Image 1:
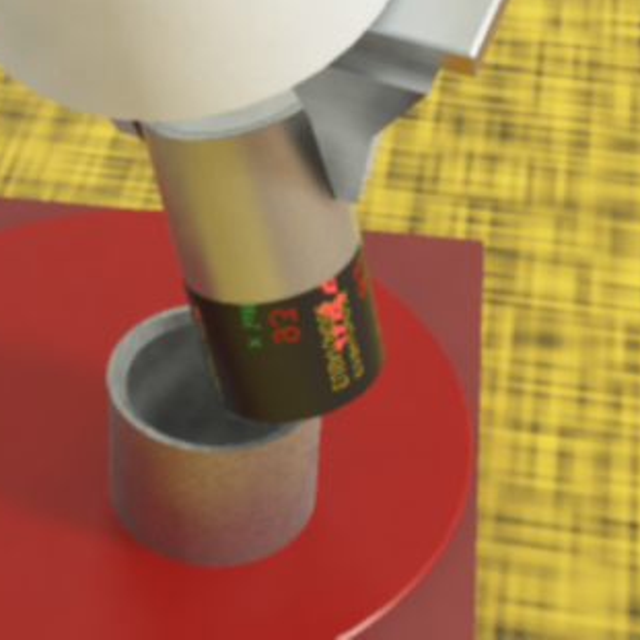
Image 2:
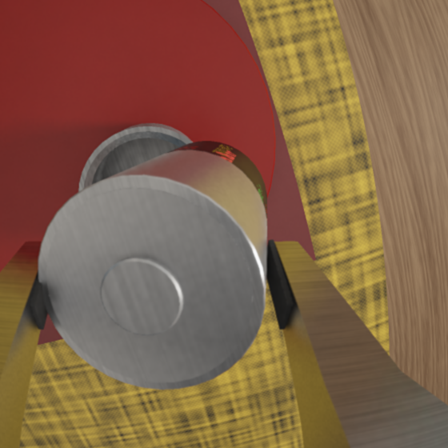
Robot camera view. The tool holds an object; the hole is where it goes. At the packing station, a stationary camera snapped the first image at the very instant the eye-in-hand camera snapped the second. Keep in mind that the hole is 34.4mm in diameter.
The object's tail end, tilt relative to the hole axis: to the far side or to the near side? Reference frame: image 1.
far side
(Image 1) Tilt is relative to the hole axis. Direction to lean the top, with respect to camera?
Toward the camera.
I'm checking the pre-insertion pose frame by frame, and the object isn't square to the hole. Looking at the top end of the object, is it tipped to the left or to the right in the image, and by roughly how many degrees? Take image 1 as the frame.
To the left, about 13°
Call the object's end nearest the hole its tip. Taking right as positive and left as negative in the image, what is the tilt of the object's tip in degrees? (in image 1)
13°
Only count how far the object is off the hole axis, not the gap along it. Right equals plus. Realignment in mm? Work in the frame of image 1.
-15.5 mm
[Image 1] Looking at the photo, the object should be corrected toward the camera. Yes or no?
No
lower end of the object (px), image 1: (297, 367)
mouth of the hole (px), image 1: (214, 374)
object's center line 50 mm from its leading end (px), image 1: (242, 140)
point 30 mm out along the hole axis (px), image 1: (217, 254)
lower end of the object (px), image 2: (207, 200)
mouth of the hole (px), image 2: (147, 196)
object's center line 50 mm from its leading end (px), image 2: (162, 266)
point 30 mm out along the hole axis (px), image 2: (143, 224)
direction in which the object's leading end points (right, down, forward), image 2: [0.25, -0.16, 0.96]
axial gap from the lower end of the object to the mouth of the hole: 8.5 mm
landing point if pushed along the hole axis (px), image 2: (204, 194)
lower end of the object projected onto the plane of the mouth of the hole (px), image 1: (295, 400)
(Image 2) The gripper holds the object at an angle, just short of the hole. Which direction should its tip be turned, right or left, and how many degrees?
Left, 14 degrees
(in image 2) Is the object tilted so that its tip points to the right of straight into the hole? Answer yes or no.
yes
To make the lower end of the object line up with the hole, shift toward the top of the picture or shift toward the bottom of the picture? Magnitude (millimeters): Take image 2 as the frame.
down, 0.7 mm
